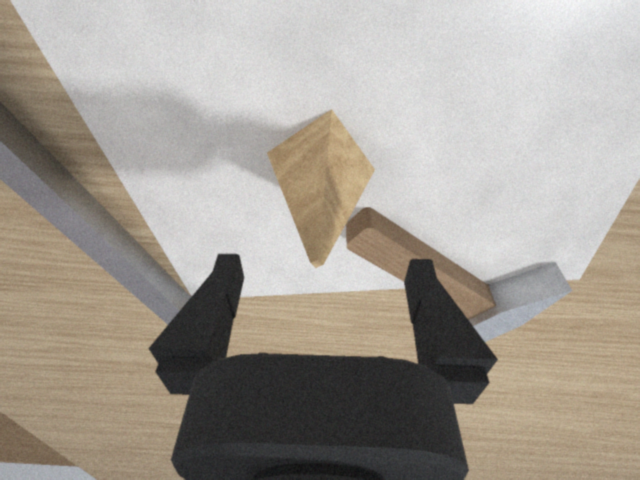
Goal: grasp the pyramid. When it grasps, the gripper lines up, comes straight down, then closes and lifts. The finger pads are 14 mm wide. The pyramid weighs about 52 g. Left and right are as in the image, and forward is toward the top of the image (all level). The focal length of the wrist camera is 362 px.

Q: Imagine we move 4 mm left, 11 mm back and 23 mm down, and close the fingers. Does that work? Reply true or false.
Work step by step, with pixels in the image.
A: Open fingertips: [245, 246] and [387, 250]
Their height above the table: 81 mm
Way in: clear.
The fingers overlap it by 9 mm from their tips.
Width at the pads: 12 mm
Once gripped, the pads press on it about 20° from head-on.
Weight: about 52 g
Center of mass: [320, 183], 0 mm horizontally from the middle of where it's gripped
The pads can hold that.
Answer: true

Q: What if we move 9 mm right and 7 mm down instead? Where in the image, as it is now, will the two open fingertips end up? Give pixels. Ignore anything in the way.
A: [266, 254] and [425, 258]

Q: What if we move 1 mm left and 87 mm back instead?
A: [262, 362] and [379, 366]
